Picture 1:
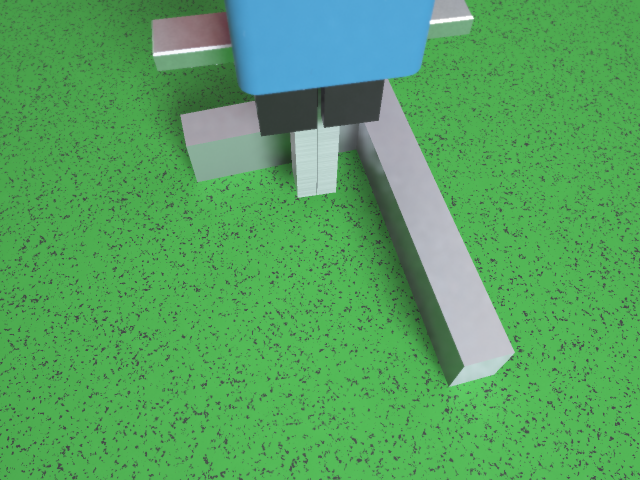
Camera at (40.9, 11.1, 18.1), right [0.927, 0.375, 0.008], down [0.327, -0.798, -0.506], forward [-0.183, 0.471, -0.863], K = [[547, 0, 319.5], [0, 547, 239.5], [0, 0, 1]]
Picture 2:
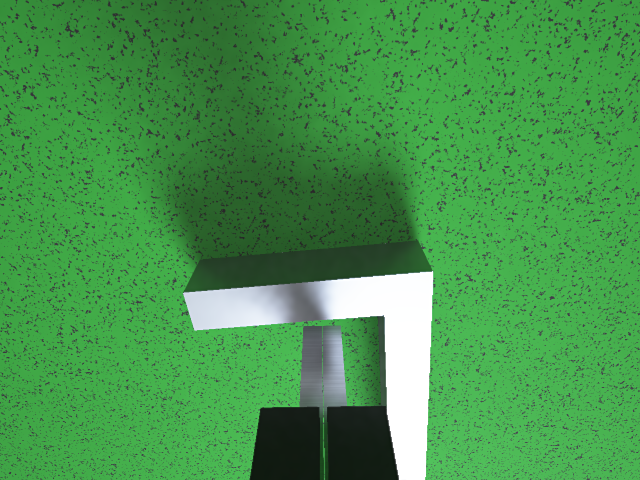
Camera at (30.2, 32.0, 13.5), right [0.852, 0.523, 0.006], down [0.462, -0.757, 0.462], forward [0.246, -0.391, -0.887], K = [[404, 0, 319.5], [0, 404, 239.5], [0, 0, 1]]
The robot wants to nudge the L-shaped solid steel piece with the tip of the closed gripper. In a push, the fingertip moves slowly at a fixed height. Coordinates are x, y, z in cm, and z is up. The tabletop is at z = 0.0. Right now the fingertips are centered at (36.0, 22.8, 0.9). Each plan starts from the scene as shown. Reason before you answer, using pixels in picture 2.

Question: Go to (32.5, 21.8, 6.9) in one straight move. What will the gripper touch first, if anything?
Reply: Path of the gripper's tip: (322, 336) to (186, 461)
Height above the table: 0.9 cm to 6.9 cm
Nothing is in the way.
Answer: Nothing

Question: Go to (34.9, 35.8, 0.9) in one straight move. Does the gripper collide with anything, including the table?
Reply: Path of the gripper's tip: (322, 336) to (540, 0)
Height above the table: 0.9 cm to 0.9 cm
After 1.5 cm, a finger hits the L-shaped solid steel piece at (320, 319).
Answer: Yes

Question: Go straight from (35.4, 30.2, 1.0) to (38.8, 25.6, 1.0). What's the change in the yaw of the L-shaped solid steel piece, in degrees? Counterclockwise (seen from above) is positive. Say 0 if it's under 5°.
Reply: Center of mass: (364, 349)
Path: (424, 179) to (421, 319)
Looking along the push, its line passes 2.3 cm left of the center of mass.
Pushing on the left turns it clockwise.
Answer: -17

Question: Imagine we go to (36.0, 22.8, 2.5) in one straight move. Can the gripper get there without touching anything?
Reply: Path of the gripper's tip: (322, 336) to (322, 365)
Height above the table: 0.9 cm to 2.5 cm
Nothing is in the way.
Answer: Yes.

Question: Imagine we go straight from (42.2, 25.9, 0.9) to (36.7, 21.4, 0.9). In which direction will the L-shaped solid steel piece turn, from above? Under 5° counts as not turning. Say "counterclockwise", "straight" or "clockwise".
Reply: Center of mass: (364, 349)
Path: (491, 346) to (319, 364)
Looking along the push, its line passes 0.8 cm left of the center of mass.
Pushing on the left turns it clockwise.
Answer: clockwise

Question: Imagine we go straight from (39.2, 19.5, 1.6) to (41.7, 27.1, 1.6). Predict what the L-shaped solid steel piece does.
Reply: Center of mass: (364, 349)
Path: (344, 424) to (510, 332)
Looking along the push, its line passes 2.5 cm right of the center of mass.
Pushing on the right turns it counterclockwise.
Answer: It slides, and turns counterclockwise by about 50° (seen from above).
